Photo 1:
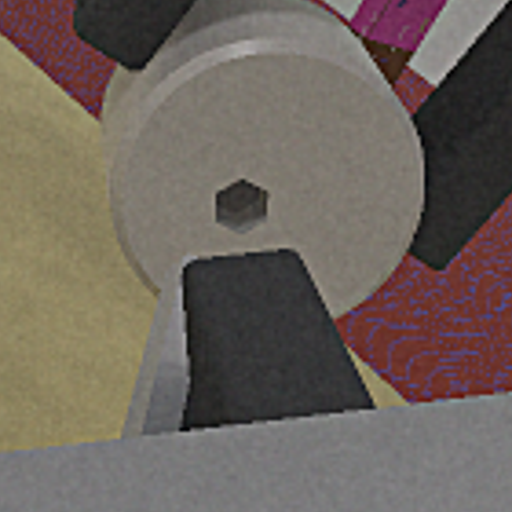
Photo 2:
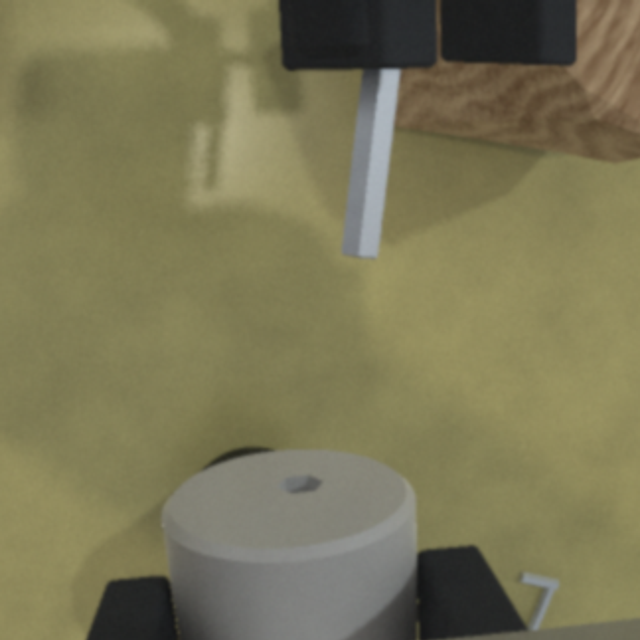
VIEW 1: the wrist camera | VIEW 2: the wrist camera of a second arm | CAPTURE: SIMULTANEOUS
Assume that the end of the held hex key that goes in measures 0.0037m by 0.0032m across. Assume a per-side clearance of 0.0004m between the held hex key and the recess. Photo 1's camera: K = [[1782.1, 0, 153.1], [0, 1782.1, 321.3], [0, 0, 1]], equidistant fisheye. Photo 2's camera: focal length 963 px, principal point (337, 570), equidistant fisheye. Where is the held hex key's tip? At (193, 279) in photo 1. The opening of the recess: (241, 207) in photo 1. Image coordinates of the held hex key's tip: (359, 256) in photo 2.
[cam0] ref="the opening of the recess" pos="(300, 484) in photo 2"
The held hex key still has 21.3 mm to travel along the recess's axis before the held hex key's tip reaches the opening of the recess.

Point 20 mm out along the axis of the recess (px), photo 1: (279, 318)
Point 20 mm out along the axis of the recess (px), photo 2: (285, 277)
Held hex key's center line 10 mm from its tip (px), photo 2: (372, 145)
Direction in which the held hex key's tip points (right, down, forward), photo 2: [-0.11, 0.91, 0.40]
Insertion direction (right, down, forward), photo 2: [0.05, 0.88, 0.48]
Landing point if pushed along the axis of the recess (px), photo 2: (368, 476)
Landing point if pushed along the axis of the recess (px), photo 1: (166, 164)
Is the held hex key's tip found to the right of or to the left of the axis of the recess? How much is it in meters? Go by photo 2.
0.0066 m right
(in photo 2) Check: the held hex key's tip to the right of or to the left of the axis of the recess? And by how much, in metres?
0.0066 m right
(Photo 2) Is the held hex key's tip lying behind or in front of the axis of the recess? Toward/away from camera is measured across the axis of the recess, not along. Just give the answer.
Behind
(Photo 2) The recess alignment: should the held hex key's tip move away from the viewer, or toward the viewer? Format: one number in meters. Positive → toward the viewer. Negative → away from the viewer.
0.0008
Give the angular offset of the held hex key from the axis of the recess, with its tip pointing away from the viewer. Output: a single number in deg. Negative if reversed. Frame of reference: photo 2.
-5
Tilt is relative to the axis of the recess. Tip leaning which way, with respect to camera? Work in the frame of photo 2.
Toward the camera.
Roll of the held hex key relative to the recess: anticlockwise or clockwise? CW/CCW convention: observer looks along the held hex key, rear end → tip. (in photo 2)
Anticlockwise
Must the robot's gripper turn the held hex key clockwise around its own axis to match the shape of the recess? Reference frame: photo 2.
Yes
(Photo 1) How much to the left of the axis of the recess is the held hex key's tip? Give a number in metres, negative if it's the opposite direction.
0.0045
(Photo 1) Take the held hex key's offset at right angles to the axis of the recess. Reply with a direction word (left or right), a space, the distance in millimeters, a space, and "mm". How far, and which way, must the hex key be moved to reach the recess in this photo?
right 4.5 mm
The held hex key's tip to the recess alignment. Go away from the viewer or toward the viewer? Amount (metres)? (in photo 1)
0.0049 m away
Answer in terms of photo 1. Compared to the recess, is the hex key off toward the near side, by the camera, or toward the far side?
Toward the near side, 4.9 mm.
